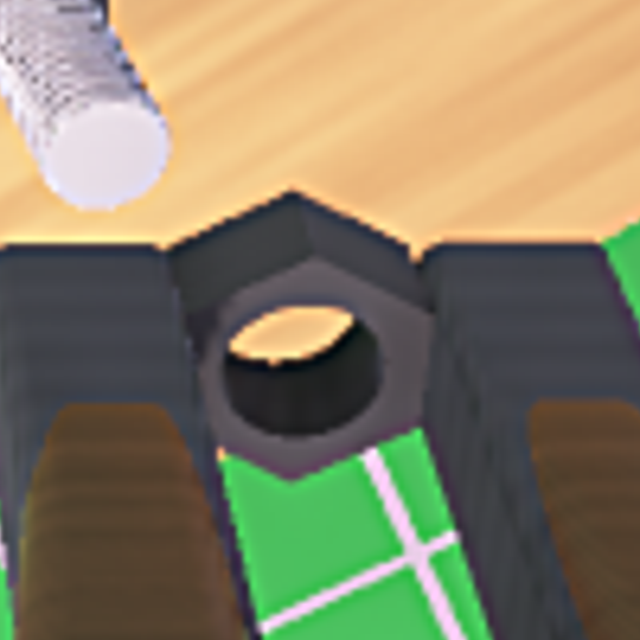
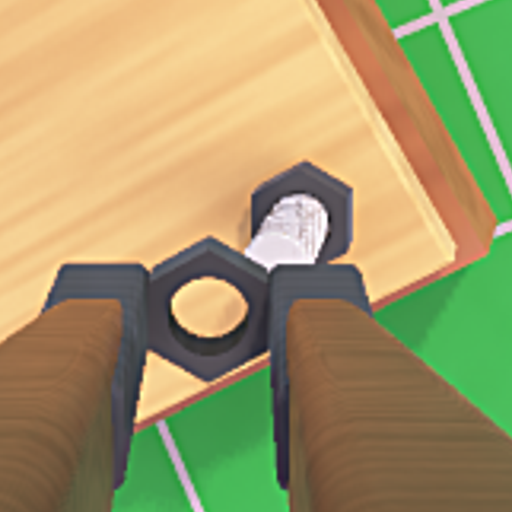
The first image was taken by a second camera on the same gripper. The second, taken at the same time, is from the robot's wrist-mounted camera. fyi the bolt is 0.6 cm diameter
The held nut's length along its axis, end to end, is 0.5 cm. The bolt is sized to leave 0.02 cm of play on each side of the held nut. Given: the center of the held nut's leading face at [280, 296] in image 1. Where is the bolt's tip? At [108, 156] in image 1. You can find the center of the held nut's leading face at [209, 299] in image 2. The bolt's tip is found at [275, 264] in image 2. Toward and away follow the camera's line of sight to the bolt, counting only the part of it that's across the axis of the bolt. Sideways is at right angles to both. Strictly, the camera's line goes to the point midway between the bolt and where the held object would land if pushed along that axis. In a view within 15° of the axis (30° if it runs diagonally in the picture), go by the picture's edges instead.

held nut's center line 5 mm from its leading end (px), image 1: [302, 371]
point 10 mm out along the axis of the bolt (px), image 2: [257, 295]
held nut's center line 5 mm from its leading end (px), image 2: [208, 317]
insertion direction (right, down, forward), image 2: [0.20, -0.19, 0.96]
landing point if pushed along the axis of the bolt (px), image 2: [233, 263]
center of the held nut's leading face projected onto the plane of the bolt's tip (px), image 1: [191, 145]
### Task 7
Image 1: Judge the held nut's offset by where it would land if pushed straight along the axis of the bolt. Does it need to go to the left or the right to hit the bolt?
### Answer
left
